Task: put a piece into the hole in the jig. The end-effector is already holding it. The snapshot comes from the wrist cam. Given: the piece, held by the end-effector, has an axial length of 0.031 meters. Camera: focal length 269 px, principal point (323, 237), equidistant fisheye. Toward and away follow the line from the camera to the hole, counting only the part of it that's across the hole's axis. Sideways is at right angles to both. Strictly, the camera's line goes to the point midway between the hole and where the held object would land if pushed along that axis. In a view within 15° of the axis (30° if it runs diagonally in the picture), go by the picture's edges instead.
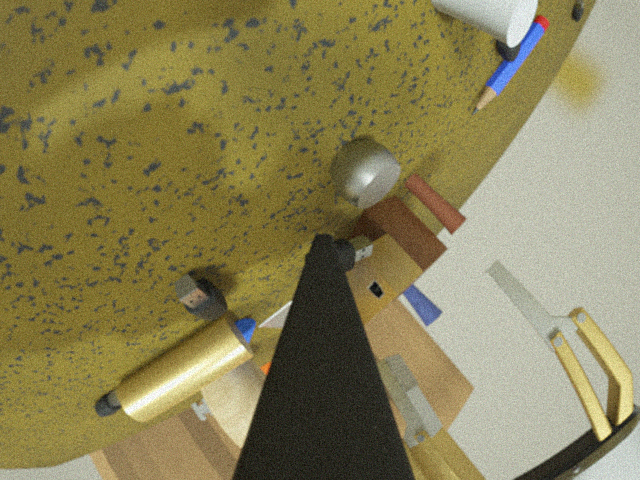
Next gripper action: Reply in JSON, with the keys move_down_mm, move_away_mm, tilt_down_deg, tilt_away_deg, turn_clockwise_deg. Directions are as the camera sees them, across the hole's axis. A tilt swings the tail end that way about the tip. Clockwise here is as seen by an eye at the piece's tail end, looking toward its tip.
{"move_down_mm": 20.7, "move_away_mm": 17.2, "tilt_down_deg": 7, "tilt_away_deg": -1, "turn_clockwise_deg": 23}
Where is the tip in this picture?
(367, 245)
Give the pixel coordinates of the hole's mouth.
(376, 290)
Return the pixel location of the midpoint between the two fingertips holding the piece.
(323, 255)
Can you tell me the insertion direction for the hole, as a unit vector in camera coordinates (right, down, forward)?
[0.75, -0.37, 0.55]
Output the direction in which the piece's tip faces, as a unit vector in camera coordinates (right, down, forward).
[0.82, -0.28, 0.50]
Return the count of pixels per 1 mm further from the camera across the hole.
1.2
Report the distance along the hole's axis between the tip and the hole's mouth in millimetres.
3.0 mm
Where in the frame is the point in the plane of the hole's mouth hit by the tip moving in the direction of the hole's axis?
(371, 243)
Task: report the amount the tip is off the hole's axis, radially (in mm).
26.9 mm
